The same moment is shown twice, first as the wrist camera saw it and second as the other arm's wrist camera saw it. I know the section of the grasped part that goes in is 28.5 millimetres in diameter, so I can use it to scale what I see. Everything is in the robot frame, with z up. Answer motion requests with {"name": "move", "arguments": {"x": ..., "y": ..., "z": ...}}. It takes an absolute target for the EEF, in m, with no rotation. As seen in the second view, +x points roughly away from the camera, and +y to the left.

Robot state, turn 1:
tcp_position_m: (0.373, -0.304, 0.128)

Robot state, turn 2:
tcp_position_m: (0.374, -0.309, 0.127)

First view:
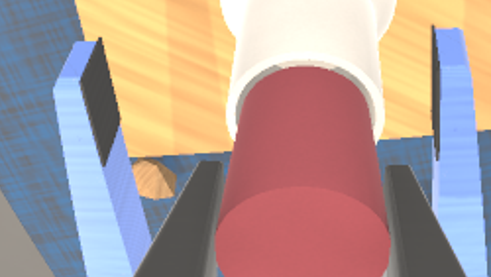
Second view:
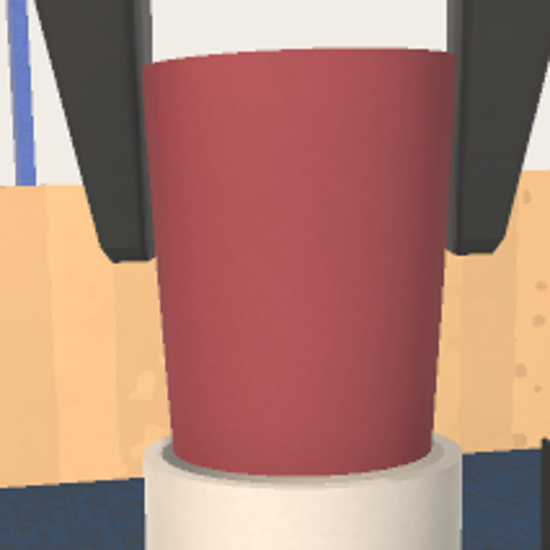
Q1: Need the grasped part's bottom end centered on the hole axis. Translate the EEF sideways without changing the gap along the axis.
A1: {"name": "move", "arguments": {"x": 0.374, "y": -0.309, "z": 0.127}}
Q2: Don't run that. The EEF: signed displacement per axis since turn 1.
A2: (0.001, -0.005, -0.001)
